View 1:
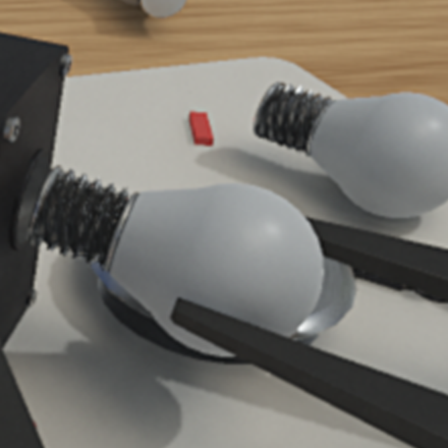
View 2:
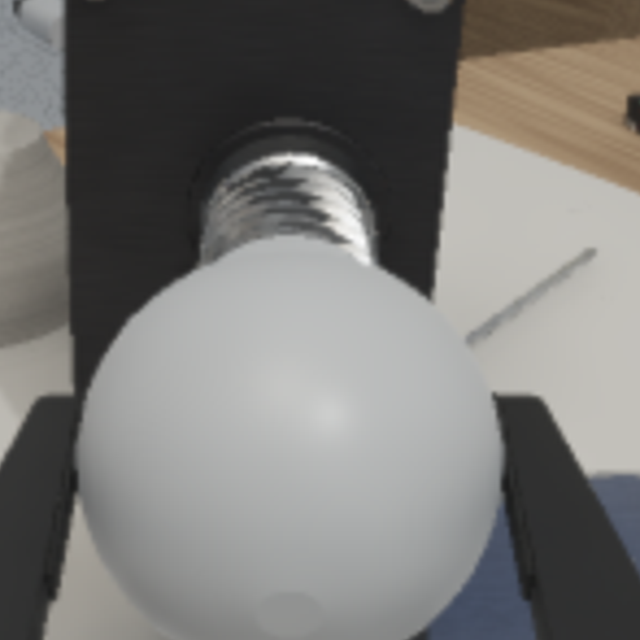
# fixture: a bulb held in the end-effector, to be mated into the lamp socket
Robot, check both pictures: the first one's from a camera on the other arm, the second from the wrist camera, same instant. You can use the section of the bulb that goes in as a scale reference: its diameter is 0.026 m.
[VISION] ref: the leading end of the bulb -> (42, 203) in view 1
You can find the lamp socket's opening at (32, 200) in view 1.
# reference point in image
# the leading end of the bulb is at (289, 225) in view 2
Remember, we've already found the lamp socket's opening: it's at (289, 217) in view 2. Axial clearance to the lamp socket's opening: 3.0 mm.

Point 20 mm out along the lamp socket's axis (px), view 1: (97, 217)
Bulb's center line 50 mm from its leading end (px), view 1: (207, 262)
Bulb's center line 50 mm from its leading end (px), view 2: (289, 430)
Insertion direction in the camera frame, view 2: [-0.01, -0.54, 0.84]
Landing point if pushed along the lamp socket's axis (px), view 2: (288, 217)
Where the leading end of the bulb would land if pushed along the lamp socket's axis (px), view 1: (32, 201)
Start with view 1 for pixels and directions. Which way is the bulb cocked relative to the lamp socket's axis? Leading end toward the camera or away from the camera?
Toward
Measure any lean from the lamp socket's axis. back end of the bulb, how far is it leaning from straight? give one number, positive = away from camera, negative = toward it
+3°
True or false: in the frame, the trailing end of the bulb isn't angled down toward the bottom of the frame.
False
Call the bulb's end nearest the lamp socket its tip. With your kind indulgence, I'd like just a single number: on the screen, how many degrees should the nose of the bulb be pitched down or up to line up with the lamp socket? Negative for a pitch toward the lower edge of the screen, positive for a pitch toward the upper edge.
-5°
